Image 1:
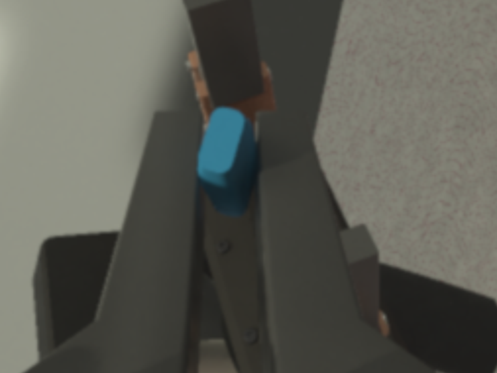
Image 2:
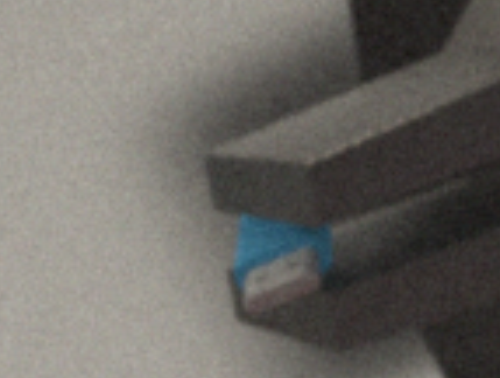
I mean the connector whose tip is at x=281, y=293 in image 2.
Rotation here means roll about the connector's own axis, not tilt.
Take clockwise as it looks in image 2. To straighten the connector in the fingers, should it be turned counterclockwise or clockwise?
clockwise
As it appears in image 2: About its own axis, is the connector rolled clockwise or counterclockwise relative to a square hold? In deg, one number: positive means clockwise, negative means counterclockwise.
-17
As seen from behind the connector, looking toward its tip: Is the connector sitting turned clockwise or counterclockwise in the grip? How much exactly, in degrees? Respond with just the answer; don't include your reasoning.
clockwise, 17°
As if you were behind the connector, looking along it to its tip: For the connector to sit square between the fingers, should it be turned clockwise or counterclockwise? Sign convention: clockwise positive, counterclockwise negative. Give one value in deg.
-17
